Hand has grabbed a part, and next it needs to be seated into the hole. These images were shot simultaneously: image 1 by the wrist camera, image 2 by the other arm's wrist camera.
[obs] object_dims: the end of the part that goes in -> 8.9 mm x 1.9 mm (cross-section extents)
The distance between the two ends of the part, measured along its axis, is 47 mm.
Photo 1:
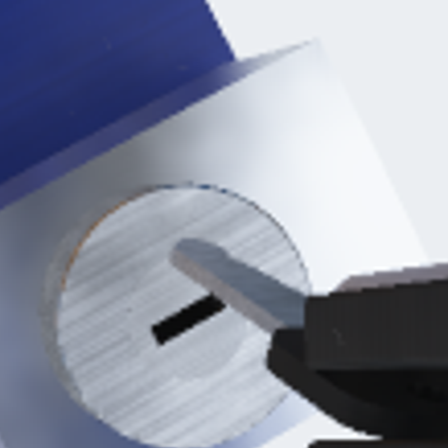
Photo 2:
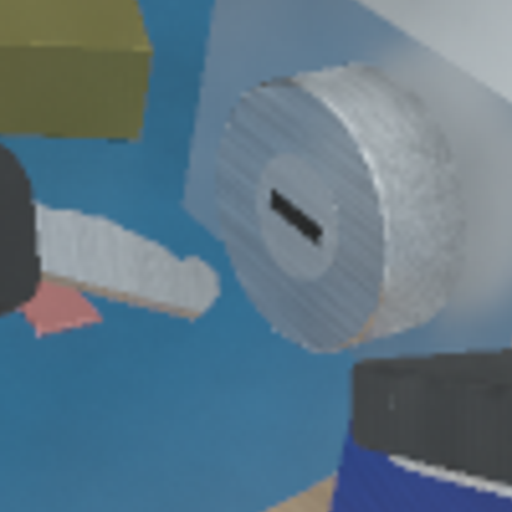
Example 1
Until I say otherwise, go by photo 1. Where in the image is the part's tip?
[190, 247]
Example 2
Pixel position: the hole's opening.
[188, 317]
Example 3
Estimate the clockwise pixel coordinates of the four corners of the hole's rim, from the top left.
[149, 327], [217, 288], [227, 307], [159, 346]
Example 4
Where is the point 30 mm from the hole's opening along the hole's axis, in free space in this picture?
[265, 339]
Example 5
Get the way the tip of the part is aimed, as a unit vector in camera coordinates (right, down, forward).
[-0.48, -0.44, 0.76]
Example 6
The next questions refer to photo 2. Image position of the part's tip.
[212, 286]
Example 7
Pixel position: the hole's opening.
[295, 217]
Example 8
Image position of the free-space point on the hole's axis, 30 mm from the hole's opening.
[74, 273]
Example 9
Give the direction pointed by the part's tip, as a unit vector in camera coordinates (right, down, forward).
[0.75, 0.23, 0.62]
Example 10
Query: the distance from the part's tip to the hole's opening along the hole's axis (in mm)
8.8
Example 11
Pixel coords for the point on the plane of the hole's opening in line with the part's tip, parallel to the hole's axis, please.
[272, 270]
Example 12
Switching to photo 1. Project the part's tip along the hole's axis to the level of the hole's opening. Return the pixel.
[170, 244]
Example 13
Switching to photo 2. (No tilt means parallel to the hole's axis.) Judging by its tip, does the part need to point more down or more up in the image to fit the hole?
up
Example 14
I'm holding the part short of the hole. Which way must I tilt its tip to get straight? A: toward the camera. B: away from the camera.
A
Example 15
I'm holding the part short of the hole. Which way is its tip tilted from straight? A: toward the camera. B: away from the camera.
B
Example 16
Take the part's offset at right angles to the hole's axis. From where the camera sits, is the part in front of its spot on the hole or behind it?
behind
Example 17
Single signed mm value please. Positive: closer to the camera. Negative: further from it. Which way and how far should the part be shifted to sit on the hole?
7.2
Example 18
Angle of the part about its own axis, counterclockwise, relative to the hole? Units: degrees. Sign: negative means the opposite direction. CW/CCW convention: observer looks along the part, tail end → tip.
-34
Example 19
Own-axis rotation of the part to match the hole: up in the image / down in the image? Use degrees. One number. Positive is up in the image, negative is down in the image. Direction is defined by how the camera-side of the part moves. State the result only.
34
